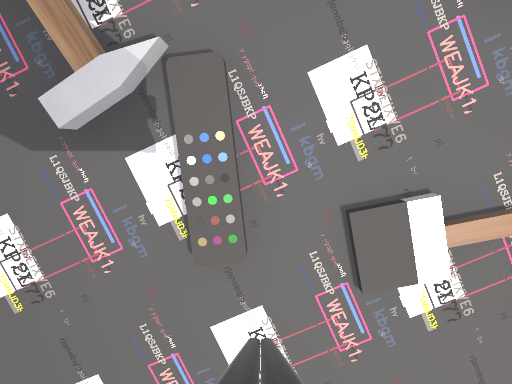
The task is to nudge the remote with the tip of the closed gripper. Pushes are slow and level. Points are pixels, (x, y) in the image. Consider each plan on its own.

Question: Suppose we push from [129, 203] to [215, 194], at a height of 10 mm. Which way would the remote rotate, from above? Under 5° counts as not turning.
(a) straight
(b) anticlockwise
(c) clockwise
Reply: b

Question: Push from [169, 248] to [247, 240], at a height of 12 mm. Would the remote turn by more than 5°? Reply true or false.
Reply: true

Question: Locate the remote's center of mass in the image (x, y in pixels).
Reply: [209, 163]

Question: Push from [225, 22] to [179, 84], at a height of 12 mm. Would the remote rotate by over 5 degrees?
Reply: Yes.

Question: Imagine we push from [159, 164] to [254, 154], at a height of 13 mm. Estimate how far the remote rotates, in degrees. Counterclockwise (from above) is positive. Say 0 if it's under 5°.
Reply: -30

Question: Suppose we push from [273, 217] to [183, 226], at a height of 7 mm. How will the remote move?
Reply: It slides, and turns clockwise by about 30° (seen from above).

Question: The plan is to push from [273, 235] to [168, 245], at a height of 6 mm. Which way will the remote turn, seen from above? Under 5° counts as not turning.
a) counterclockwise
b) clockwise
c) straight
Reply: b

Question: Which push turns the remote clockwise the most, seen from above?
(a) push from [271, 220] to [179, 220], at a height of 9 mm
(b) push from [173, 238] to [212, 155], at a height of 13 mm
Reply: (a)

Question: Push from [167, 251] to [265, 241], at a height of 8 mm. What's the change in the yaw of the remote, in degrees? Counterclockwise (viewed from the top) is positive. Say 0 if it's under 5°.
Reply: 33
